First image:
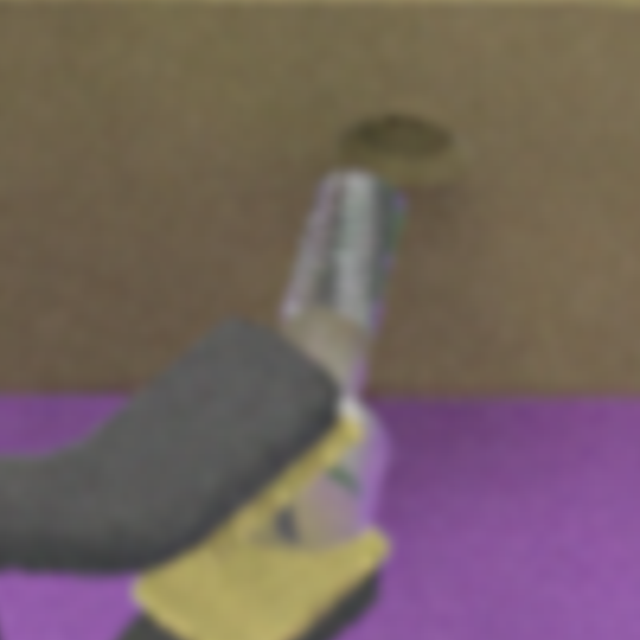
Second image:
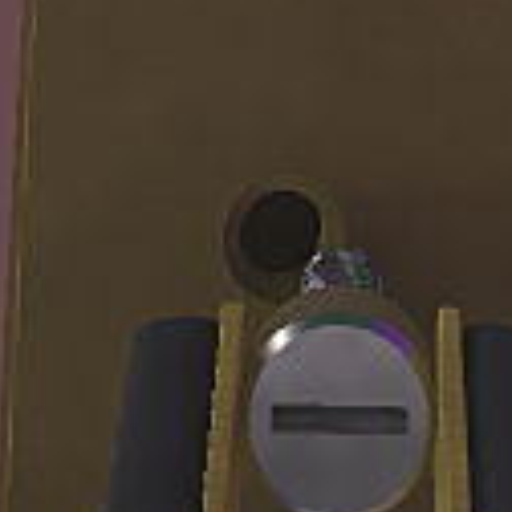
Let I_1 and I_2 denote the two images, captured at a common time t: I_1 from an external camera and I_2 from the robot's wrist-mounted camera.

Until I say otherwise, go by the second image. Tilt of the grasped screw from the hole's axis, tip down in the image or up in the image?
Up
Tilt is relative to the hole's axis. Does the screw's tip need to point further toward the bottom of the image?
Yes
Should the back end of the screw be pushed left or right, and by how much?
Right, 8°
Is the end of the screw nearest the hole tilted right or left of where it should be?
right
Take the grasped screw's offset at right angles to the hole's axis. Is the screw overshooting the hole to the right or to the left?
right
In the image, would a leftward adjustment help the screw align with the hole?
Yes
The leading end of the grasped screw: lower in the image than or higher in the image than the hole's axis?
Lower
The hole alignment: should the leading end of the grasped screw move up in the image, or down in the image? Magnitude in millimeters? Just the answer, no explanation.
4.3 mm up
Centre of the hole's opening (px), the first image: (403,151)
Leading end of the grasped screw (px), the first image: (362,197)
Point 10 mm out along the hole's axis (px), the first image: (390,251)
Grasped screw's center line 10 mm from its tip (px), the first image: (338,288)
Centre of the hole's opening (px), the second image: (284,238)
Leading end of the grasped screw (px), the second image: (341,288)
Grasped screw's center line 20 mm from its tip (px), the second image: (340,360)
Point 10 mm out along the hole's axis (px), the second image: (295,260)
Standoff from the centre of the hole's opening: 1.6 mm
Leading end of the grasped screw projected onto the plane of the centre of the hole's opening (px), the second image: (339,284)
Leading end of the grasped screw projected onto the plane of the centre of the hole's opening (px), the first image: (364,182)
